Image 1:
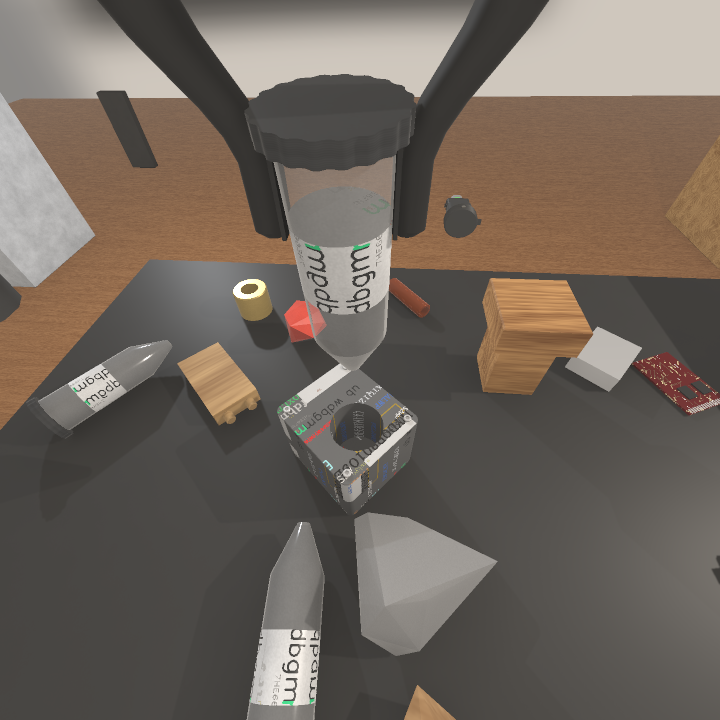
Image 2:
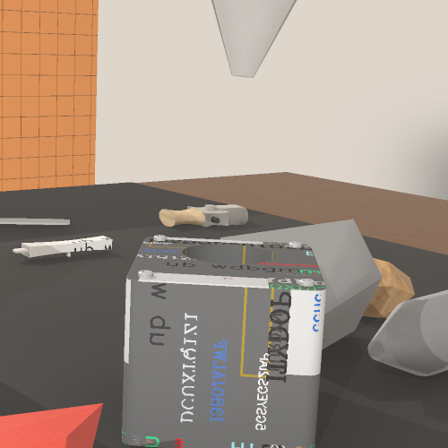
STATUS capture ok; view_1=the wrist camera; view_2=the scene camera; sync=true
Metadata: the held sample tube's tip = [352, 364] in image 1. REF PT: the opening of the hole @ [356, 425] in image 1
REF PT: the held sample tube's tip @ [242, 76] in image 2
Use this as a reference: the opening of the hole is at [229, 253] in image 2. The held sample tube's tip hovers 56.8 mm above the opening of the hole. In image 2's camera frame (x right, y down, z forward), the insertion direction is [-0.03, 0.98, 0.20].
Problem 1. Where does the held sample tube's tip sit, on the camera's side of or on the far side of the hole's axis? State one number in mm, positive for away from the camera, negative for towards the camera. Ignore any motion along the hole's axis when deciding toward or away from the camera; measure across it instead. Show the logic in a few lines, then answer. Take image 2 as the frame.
Image 2: tip at [242, 76], hole at [229, 253]
Image 1: tip at [352, 364], hole at [356, 425]
Let g be the gap along the axis, d the offset away from image 2's camera, and s the offset to the right in image 2
s ≈ 1.4 mm
In image 2 it looks 55.9 mm out along the axis: 0.98 g + 0.21 d = 55.9
In image 1 it looks 26.2 mm out along the axis: 0.49 g - 0.67 d - 0.55 s = 26.2
Solving: g = 56.8 mm, d = 1.3 mm
Final answer: 1.3
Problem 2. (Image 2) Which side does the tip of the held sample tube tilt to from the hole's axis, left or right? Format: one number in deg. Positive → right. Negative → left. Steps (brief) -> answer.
Tip at [242, 76]
10 mm back along its center line: [246, 44]
If it were straight, that would be at [244, 44]
The difference has a component of 2.3 px right
At about 3.21 px/mm, that's 2.3 / 3.21 = 0.7 mm
Its top leans asin(0.7 / 10) = 4° that way, so its tip points left
Final answer: -4
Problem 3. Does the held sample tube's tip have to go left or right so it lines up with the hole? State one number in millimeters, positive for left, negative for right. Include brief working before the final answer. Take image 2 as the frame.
Tip at [242, 76], hole at [229, 253]
Gap along the axis ≈ 56.8 mm
Pushed straight in, it lands at [233, 252]
Its miss has a component of 4.4 px right
Scale that way ≈ 3.08 px/mm
Offset = 4.4 / 3.08 = 1.4 mm
Final answer: 1.4
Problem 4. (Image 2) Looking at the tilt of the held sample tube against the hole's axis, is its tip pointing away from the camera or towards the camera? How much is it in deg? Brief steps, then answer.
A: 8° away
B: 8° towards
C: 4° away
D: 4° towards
If it were straight, the held sample tube would be seen about 88° from end-on
It's seen about 92° from end-on
Its top leans 92 - 88 = 4° away from the camera, so its tip points towards the camera
Final answer: D
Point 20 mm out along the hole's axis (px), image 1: [355, 406]
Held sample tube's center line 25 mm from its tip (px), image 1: [349, 326]
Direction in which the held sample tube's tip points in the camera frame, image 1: [0.03, 0.57, 0.82]
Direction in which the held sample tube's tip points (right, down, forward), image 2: [-0.11, 0.98, 0.14]
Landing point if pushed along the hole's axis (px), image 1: [356, 429]
